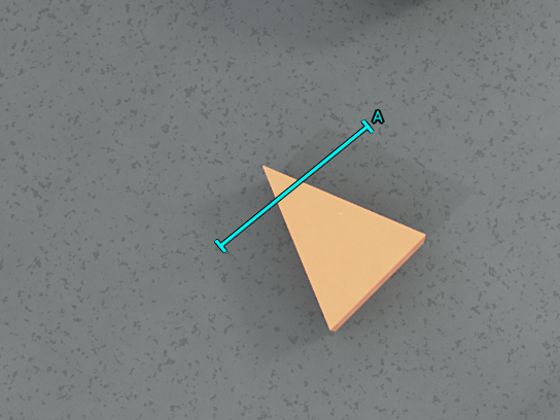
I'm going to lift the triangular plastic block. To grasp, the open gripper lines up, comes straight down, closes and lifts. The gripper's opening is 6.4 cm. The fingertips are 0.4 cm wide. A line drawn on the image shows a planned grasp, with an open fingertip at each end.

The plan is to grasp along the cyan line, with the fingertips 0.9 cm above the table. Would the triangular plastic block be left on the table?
No
